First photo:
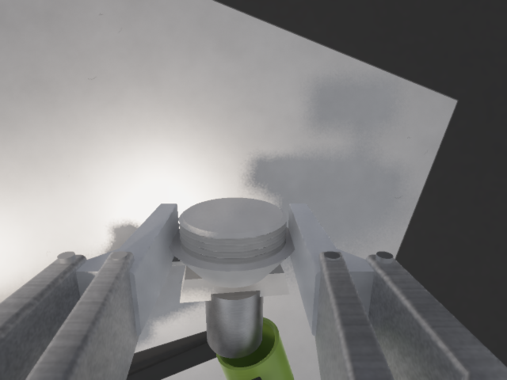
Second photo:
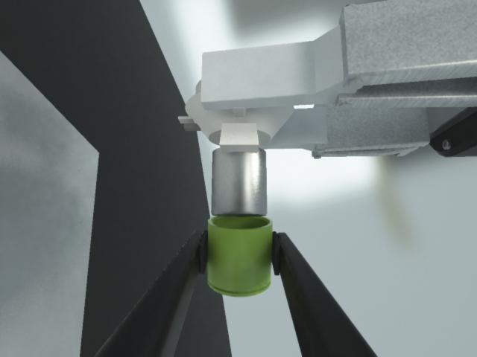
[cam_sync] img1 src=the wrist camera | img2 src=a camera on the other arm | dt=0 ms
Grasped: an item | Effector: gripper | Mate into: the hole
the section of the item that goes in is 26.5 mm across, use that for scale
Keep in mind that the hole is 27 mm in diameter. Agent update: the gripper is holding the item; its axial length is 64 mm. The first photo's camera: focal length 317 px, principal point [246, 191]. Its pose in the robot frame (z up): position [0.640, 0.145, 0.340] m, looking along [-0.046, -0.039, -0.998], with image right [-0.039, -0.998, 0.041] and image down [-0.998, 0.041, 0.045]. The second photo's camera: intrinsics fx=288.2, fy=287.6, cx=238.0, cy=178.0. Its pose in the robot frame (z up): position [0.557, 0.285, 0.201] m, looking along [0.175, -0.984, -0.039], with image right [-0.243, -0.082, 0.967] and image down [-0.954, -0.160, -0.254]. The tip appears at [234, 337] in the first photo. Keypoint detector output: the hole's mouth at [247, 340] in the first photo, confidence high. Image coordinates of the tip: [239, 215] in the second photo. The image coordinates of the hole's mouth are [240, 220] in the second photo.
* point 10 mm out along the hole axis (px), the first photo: [241, 325]
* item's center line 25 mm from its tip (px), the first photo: [234, 292]
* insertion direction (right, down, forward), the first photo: [0.28, 0.90, 0.33]
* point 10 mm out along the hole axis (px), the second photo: [240, 200]
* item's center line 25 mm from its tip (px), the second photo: [239, 164]
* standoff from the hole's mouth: 4 mm
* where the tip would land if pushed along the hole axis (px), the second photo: [239, 223]
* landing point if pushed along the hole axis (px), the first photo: [237, 343]

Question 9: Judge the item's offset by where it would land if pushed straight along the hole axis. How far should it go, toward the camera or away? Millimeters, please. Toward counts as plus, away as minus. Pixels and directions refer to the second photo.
-5 mm

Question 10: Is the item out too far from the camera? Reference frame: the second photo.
No

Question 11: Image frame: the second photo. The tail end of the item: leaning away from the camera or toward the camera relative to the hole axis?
away

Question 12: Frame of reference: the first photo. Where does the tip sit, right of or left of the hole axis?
left
